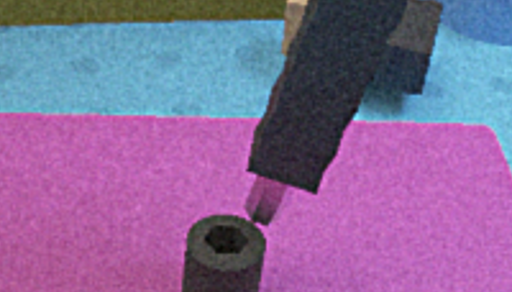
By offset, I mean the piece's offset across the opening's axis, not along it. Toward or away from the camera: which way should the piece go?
Toward the camera

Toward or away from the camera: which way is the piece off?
Away from the camera

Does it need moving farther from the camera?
No.

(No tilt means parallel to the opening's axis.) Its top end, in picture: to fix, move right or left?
left

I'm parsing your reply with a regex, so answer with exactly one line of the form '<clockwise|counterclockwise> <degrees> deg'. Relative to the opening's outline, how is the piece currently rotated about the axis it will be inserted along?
clockwise 12.2 deg

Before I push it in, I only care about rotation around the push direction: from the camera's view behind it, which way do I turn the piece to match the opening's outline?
Counterclockwise

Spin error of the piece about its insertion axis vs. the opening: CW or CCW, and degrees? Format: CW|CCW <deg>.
CW 12.2

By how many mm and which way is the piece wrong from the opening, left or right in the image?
4.2 mm right

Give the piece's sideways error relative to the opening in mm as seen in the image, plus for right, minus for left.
+4.2 mm
